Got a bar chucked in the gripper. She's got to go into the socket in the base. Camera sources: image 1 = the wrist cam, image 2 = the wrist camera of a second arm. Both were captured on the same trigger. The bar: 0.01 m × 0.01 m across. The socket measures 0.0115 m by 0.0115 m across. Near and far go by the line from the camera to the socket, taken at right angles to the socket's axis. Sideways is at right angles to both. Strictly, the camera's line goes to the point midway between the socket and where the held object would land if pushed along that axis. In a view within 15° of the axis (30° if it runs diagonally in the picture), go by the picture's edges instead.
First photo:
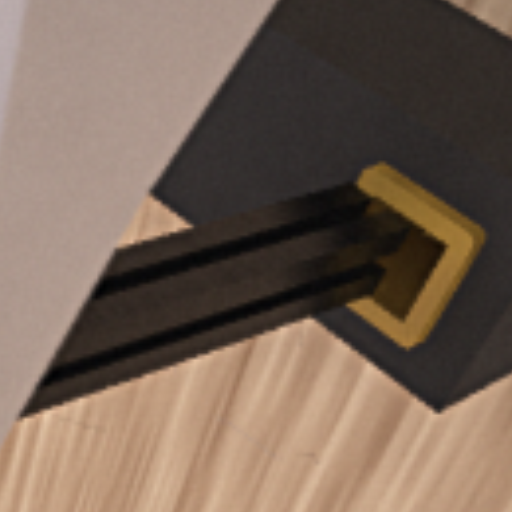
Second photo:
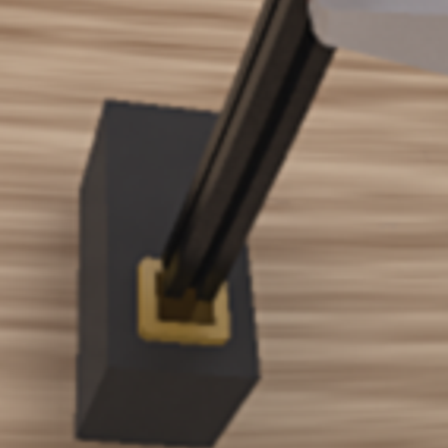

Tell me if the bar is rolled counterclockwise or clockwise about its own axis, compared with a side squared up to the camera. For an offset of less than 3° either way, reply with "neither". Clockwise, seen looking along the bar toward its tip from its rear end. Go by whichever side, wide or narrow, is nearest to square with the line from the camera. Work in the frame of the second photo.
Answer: counterclockwise
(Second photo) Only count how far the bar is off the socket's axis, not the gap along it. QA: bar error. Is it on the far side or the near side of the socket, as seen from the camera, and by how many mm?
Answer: Far side, 4 mm
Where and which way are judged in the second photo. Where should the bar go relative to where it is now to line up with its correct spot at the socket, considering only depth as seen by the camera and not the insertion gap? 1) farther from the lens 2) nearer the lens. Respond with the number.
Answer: 2
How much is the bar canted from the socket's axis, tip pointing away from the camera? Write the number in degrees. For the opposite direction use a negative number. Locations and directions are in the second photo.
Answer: -3
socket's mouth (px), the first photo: x=388, y=259
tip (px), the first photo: x=362, y=238
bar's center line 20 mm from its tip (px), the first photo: x=253, y=273
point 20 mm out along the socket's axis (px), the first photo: x=285, y=304
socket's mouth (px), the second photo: x=184, y=298
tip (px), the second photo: x=187, y=279
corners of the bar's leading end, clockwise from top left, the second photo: x=160, y=255, x=210, y=261, x=214, y=302, x=163, y=297
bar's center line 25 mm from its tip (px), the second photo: x=226, y=194
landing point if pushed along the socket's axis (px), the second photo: x=186, y=280
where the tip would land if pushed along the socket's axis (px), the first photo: x=365, y=237
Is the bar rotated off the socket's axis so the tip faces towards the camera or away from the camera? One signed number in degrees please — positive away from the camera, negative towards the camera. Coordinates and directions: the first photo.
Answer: -1
